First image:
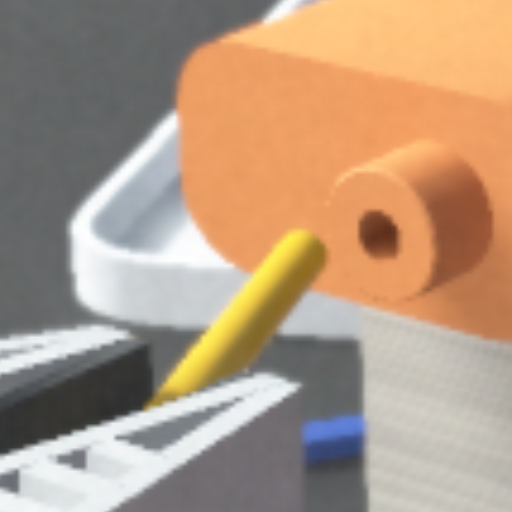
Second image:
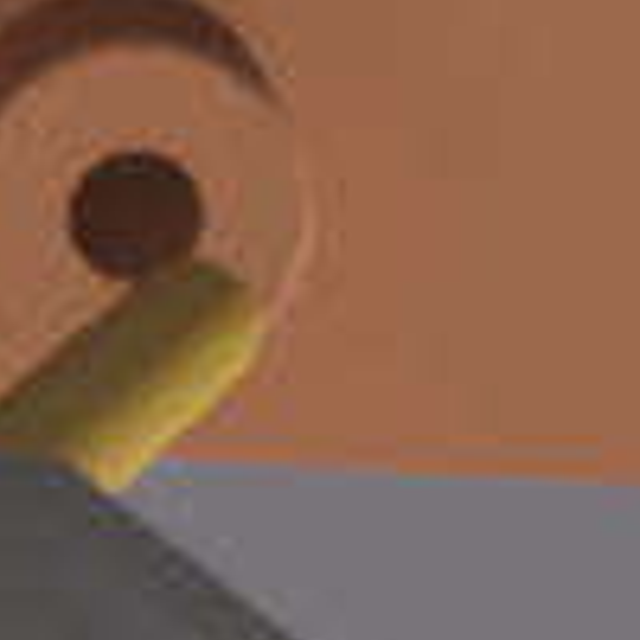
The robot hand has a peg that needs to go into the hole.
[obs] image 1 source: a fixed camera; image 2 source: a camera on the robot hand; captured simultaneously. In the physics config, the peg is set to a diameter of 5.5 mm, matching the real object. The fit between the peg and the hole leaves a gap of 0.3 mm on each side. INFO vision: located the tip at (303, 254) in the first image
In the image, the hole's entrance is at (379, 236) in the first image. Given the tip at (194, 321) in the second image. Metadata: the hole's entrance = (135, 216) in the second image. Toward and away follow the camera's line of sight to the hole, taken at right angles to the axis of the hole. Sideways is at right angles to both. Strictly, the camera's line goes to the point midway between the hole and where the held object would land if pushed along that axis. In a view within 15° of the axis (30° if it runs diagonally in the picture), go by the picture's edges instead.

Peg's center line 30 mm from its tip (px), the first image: (219, 360)
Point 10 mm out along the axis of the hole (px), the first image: (319, 264)
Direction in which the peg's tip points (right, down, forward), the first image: [0.21, -0.26, 0.94]
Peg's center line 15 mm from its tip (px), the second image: (69, 433)
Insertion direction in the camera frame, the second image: [-0.06, -0.10, 0.99]
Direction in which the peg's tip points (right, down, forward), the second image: [0.36, -0.07, 0.93]
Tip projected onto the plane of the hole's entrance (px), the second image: (167, 241)
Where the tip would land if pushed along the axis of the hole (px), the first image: (368, 224)
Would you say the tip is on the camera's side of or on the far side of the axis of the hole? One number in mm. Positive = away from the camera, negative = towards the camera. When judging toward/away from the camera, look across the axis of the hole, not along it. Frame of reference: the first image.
0.7
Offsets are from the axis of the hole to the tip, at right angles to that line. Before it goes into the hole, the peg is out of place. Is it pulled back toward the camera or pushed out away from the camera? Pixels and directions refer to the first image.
Pushed out
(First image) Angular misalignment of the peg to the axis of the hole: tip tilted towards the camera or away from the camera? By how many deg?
Away, 22.0°
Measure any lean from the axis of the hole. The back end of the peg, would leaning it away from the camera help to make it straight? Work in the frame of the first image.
Yes
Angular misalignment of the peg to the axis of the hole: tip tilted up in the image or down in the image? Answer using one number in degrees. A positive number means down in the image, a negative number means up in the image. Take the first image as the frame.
-11.6
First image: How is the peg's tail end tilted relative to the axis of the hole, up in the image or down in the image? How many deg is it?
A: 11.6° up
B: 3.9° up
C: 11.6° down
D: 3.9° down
C
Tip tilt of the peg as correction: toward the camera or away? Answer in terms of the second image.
As correction, the tip should be tilted 9.5° toward the camera.
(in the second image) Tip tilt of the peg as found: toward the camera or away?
As found, the tip is tilted 9.5° away from the camera.
